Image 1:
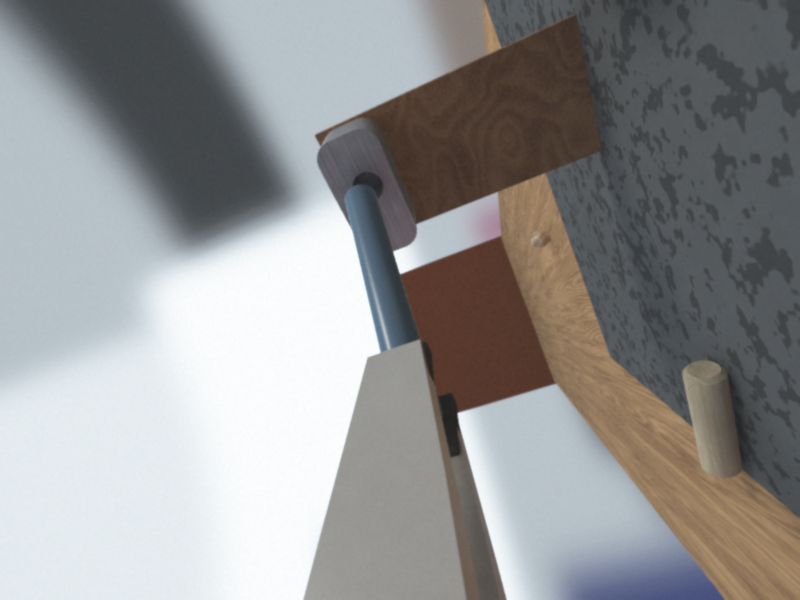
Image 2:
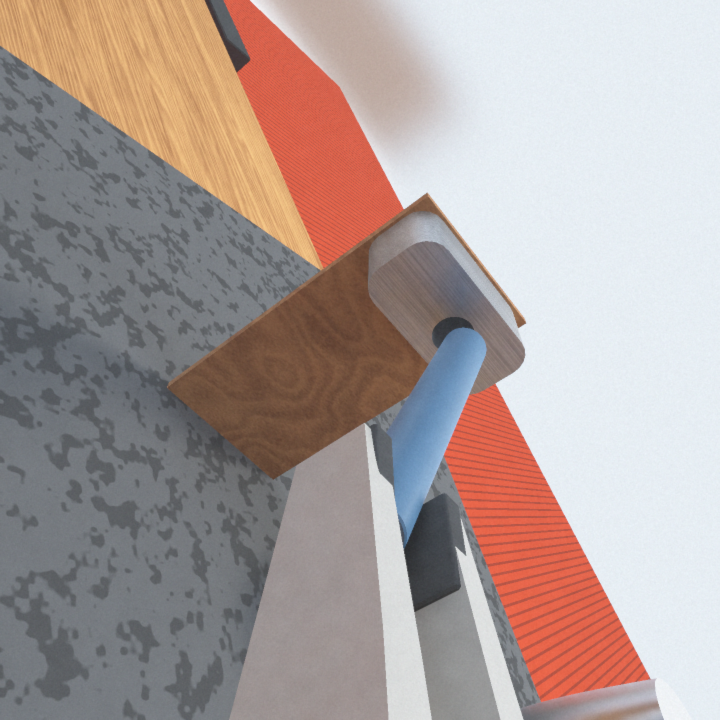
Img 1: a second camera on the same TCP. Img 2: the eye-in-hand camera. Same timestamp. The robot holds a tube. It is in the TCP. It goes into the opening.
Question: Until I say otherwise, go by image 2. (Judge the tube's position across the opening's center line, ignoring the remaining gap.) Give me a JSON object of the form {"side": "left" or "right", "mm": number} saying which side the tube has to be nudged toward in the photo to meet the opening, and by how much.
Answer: {"side": "left", "mm": 2.9}

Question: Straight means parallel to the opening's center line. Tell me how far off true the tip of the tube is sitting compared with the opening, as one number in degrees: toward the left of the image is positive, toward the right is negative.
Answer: -13°

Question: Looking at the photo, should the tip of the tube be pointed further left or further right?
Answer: It should be pointed further left.

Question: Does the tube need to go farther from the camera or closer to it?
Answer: Farther from the camera, by 1.2 mm.

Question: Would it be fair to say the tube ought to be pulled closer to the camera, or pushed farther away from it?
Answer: pushed

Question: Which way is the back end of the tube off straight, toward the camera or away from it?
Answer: Toward the camera, by 17°.
